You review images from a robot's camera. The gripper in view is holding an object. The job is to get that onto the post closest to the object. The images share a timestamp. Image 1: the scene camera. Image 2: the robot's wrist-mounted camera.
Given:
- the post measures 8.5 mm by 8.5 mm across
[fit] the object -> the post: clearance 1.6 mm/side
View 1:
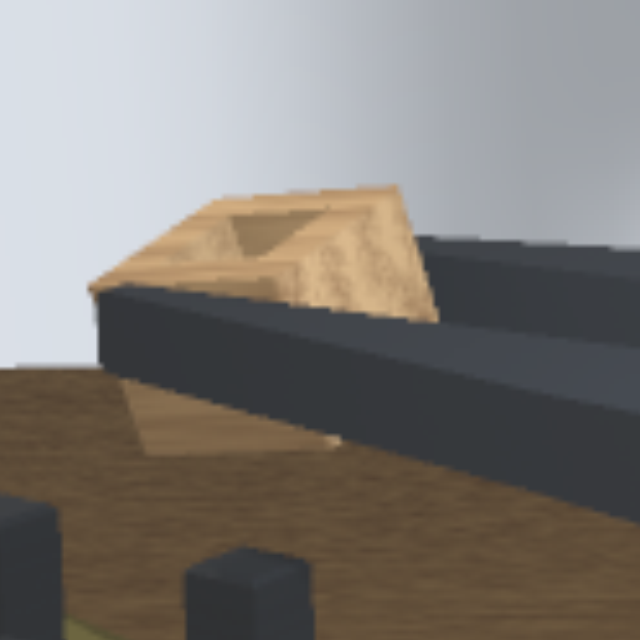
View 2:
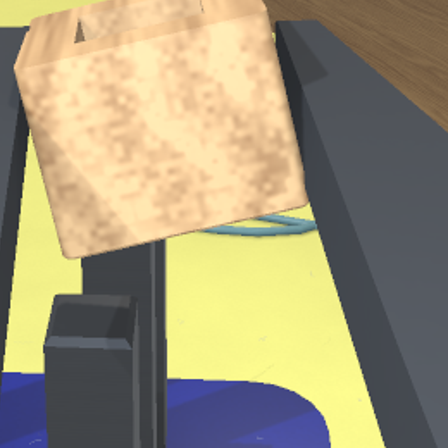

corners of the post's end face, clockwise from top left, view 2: (59, 293), (130, 295), (125, 338), (50, 336)
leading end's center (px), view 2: (181, 191)
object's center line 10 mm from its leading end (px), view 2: (157, 91)
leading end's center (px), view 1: (299, 403)
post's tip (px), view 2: (91, 315)
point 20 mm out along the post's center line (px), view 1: (241, 358)
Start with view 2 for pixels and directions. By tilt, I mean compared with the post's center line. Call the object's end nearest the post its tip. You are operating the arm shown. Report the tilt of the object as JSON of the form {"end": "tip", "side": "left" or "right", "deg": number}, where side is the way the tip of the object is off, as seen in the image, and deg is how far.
{"end": "tip", "side": "right", "deg": 12.7}
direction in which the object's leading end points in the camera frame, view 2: [0.24, 0.96, 0.14]
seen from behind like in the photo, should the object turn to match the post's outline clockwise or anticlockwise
clockwise
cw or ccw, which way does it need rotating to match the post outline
cw
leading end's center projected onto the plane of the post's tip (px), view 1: (302, 537)
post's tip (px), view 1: (248, 561)
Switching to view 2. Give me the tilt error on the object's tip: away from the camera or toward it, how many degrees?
Toward the camera, 9.8°
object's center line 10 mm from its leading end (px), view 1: (268, 308)
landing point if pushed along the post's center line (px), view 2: (182, 315)
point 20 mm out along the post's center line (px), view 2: (86, 131)
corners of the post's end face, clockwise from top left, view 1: (193, 564), (243, 545), (302, 558), (252, 577)
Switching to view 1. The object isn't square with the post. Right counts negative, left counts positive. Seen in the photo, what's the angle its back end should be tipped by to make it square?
-15.3°
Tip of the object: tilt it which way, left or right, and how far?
15.3° to the left
